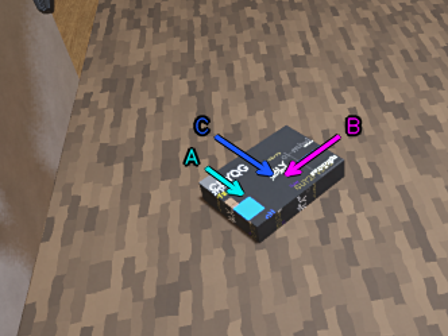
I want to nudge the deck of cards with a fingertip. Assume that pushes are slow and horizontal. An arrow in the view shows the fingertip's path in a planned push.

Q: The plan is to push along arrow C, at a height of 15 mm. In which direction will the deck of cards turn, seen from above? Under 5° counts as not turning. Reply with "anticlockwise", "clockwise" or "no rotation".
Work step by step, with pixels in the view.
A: The push goes from (217, 137) to (270, 173).
In the view, it goes mostly right.
The center of mass is at (274, 179). Projected to the push's height, it's at (273, 175).
The push's line passes through the center of mass.
Pushing right, through the center of mass, slides it with almost no turn.
Answer: no rotation
